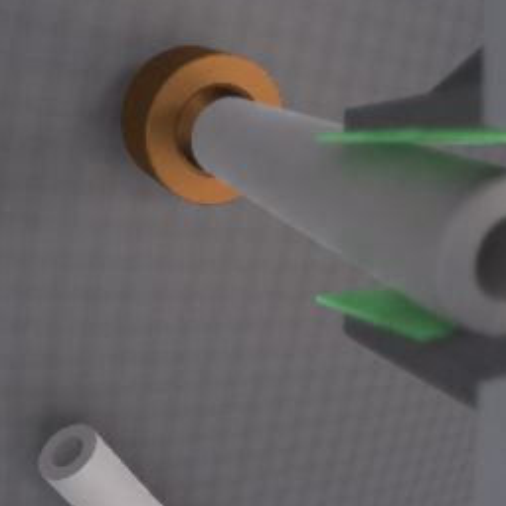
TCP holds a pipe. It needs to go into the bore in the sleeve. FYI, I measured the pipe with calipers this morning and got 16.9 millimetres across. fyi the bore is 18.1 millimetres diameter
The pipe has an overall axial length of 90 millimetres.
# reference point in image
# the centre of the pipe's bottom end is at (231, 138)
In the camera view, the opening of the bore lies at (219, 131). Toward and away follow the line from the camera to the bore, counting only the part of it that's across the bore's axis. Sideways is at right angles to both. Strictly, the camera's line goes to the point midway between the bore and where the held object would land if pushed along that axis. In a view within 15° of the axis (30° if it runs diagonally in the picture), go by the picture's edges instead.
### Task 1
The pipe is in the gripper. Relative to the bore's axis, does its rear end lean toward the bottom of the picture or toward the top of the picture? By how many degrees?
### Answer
Up, 1°

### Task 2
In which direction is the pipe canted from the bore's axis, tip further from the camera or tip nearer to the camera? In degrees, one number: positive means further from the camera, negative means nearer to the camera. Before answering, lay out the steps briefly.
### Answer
Tip at (231, 138)
50 mm back along its center line: (334, 183)
If it were straight, that would be at (380, 209)
The difference has a component of 48.7 px nearer to the camera
At about 5.18 px/mm, that's 48.7 / 5.18 = 9.4 mm
Its rear end leans asin(9.4 / 50) = 11° that way, so its tip points further from the camera
=> 11

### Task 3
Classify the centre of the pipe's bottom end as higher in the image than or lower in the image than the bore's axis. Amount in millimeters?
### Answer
Lower, 0.3 mm
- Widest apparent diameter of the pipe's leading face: 82 px
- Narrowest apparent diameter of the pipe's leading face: 77 px
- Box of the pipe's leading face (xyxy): [191, 97, 269, 178]
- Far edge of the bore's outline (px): (252, 146)
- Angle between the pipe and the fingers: 9°
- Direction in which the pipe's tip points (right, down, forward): [-0.47, -0.15, 0.87]
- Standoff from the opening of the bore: 2.8 mm
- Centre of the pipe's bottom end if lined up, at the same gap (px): (225, 133)
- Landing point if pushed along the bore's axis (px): (225, 135)
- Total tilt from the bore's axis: 11°
